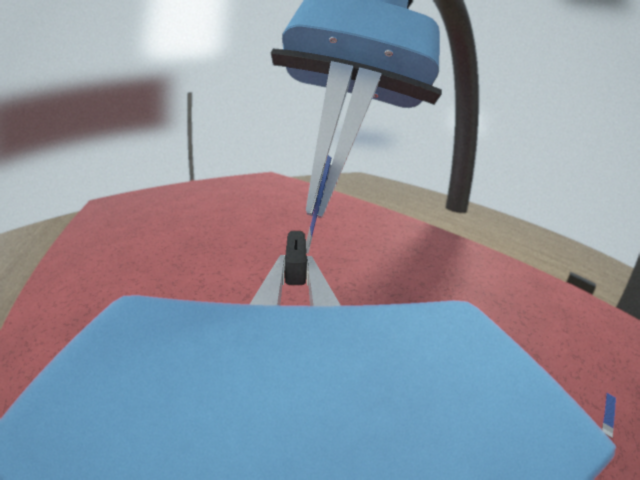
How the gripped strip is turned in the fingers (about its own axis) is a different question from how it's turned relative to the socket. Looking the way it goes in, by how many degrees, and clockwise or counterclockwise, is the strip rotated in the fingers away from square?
It's rotated 11° counterclockwise away from square.

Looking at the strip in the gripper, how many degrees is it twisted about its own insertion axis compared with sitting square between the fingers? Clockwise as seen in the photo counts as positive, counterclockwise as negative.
-11°

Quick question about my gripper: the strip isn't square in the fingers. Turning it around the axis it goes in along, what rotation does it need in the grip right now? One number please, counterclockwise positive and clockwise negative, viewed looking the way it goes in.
-11°

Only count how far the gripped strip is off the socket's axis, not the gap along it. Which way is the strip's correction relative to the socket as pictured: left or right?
Left

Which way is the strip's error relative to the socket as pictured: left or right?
Right

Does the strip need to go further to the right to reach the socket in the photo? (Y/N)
N

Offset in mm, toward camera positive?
11.9 mm

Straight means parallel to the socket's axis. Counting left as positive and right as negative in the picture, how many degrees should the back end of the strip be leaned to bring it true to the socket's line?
10°

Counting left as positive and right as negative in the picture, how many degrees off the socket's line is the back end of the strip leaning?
-10°

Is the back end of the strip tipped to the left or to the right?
right
